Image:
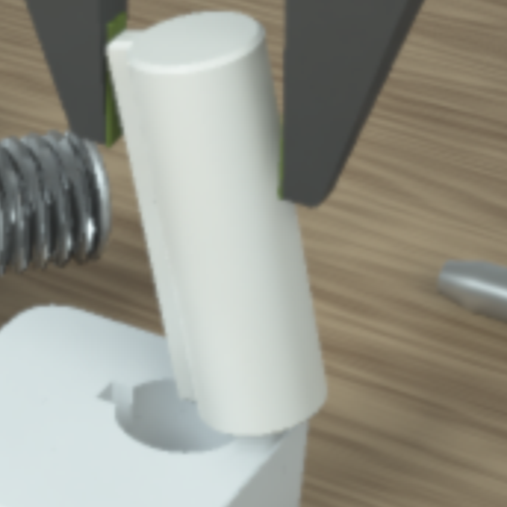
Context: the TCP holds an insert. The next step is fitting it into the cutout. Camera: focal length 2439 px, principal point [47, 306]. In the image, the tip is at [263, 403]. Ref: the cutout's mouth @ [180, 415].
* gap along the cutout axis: 3.4 mm

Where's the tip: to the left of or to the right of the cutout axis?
right

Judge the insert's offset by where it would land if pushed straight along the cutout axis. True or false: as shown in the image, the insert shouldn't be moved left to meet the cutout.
False

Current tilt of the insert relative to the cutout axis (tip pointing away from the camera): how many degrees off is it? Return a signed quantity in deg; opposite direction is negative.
-2
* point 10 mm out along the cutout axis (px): [184, 364]
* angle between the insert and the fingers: 14°
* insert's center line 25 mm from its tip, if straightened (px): [276, 274]
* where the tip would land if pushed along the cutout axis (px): [261, 420]

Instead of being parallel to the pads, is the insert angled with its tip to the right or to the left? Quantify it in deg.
14° right
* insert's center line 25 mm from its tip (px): [238, 272]

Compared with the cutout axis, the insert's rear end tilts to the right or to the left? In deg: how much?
14° left

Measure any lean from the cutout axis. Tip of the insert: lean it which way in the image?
Left

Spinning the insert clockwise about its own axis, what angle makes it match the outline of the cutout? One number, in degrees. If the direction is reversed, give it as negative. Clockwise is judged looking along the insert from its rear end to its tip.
-1
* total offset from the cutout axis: 13.5 mm
